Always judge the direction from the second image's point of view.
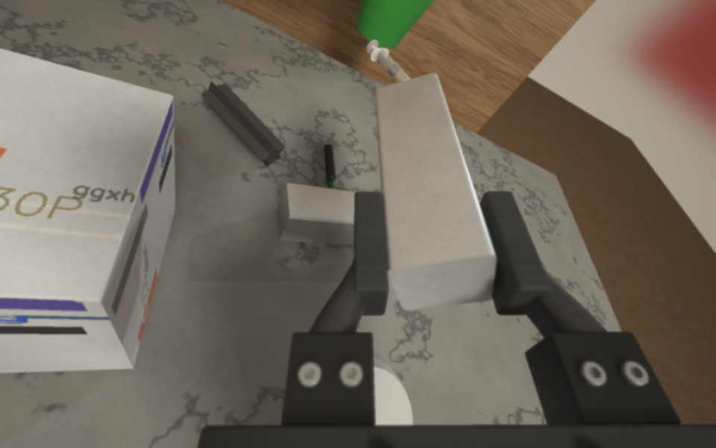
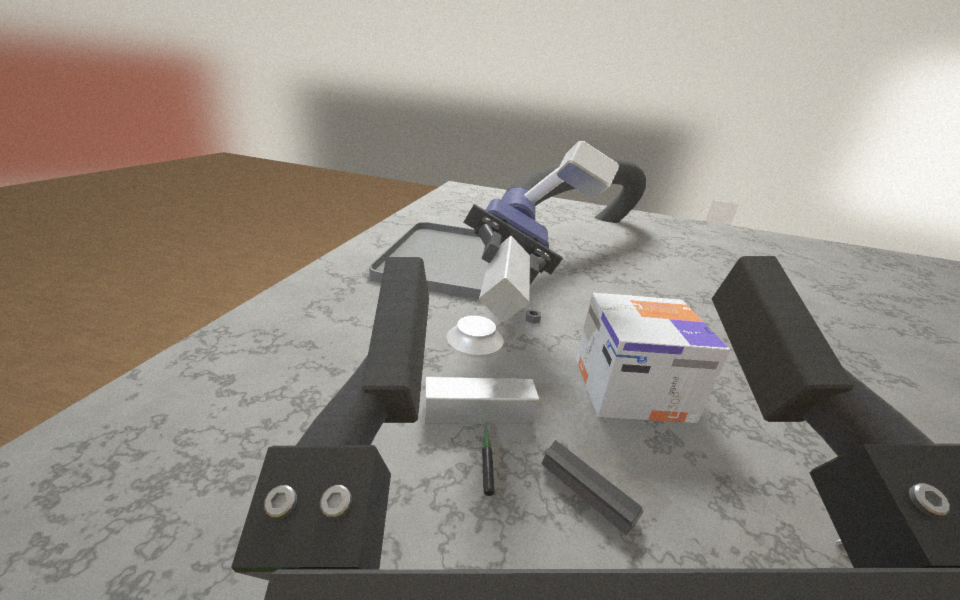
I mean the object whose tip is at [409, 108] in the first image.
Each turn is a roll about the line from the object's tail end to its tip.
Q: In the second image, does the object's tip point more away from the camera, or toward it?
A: toward
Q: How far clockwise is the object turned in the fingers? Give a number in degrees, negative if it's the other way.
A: 16
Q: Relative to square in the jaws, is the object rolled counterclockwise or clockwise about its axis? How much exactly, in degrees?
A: clockwise, 16°
